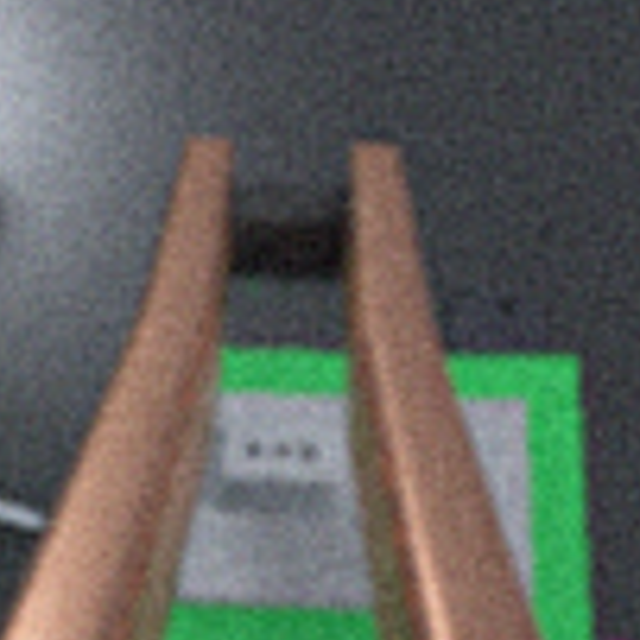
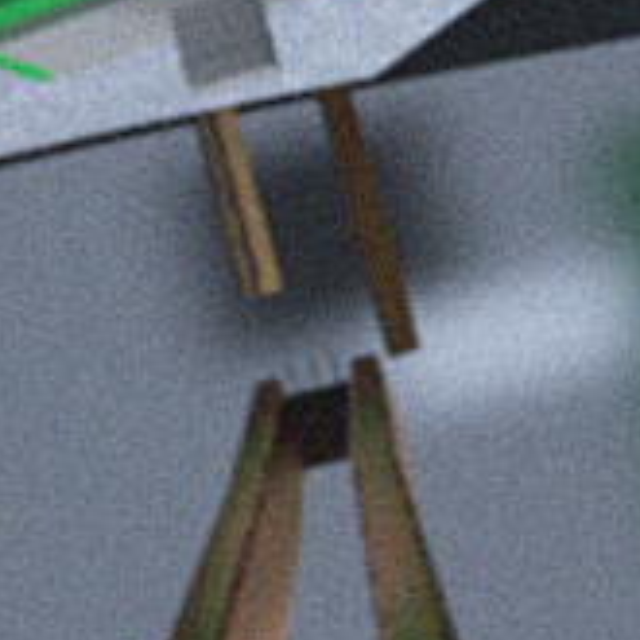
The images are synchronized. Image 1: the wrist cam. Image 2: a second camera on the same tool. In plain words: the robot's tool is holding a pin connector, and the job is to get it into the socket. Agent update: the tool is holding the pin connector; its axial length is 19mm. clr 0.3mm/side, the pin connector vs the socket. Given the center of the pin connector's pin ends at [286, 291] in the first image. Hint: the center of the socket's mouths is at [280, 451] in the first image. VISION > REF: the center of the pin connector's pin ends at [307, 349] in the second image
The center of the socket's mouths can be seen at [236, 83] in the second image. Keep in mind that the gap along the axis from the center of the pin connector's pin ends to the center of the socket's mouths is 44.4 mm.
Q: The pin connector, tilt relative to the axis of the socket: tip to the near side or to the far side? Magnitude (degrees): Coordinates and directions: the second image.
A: 0 degrees
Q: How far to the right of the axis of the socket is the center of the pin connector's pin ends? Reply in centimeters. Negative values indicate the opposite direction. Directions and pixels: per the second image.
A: 0.00
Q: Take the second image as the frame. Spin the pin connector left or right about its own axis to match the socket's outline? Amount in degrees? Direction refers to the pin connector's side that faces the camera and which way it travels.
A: 0 degrees
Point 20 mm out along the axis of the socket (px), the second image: [267, 201]
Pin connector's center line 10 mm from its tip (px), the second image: [324, 409]
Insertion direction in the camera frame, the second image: [-0.26, -0.96, 0.02]
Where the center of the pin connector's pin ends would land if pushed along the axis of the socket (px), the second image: [236, 83]
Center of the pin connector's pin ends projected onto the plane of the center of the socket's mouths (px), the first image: [280, 450]
